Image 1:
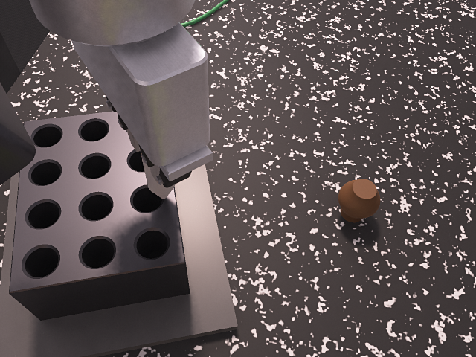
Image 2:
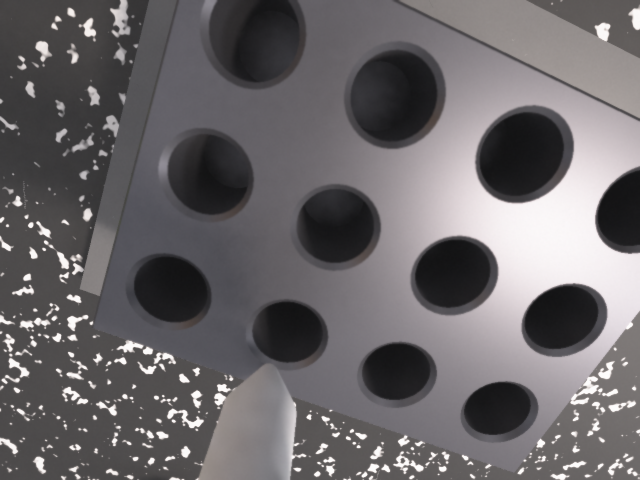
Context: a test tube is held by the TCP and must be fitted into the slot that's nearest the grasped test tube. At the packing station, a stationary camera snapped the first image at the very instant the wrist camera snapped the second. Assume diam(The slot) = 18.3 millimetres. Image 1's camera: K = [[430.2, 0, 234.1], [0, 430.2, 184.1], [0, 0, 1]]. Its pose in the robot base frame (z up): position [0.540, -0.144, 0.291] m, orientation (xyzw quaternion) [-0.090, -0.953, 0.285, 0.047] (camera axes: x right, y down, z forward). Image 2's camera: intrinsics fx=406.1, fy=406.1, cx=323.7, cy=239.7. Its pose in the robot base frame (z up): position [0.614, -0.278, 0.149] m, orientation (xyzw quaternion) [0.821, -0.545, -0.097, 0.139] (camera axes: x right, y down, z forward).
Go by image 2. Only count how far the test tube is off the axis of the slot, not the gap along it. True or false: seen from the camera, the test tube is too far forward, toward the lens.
False
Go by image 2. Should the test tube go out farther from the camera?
No
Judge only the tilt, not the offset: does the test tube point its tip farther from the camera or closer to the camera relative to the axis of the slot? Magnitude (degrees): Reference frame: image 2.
1° closer
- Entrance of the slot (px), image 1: [147, 198]
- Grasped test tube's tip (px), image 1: [163, 195]
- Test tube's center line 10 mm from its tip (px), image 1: [162, 187]
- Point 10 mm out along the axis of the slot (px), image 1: [144, 189]
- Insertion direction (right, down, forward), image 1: [-0.04, 0.55, 0.83]
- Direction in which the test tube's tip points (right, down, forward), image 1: [-0.05, 0.55, 0.83]
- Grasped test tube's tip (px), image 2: [269, 370]
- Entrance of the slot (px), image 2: [287, 336]
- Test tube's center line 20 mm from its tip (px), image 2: [255, 430]
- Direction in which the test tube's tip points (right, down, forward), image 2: [0.01, -0.34, 0.94]
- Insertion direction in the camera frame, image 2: [0.01, -0.33, 0.94]
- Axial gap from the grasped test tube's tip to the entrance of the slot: 1.6 mm
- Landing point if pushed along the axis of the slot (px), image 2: [269, 366]
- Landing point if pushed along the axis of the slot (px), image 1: [163, 197]
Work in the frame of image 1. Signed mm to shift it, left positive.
10.3 mm
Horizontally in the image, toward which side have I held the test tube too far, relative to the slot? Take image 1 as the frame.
The right.
